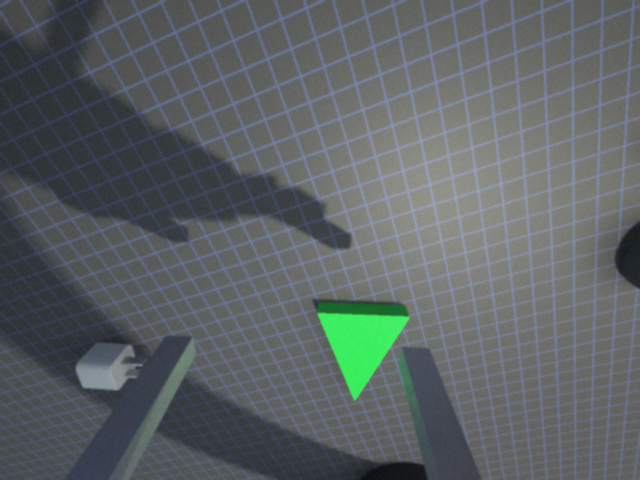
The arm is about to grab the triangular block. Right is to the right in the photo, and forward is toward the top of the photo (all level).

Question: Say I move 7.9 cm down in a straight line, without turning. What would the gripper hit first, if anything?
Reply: The table
